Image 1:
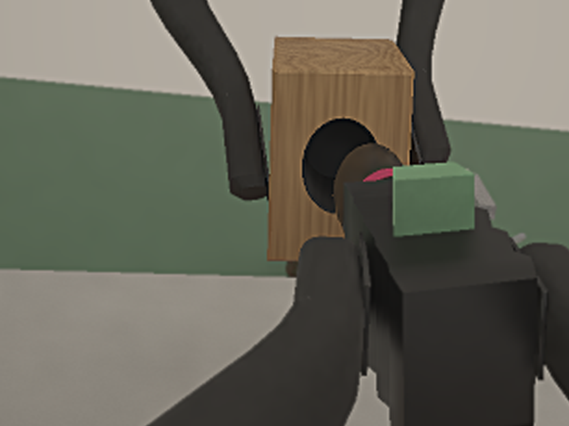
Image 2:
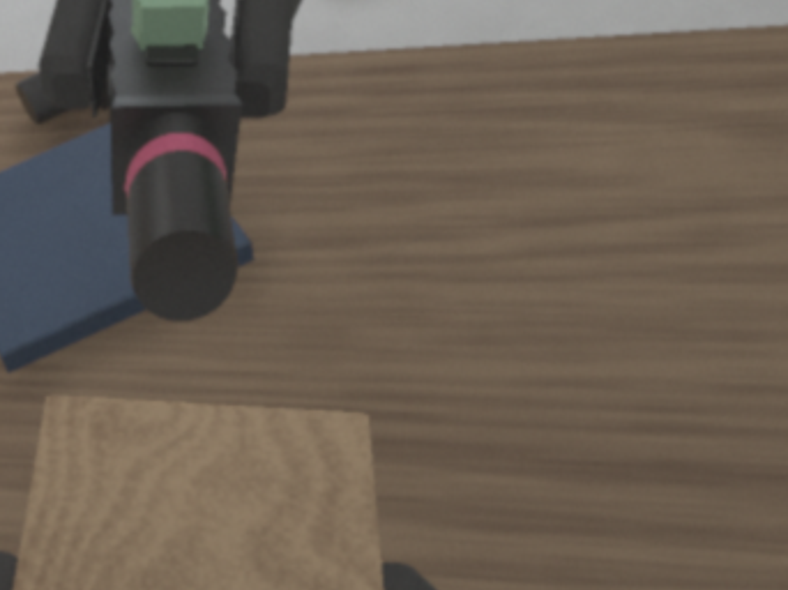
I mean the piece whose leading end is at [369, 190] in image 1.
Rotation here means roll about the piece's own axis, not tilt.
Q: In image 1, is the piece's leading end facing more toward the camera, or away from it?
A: away
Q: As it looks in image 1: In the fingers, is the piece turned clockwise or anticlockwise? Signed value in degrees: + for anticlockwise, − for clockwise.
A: 3
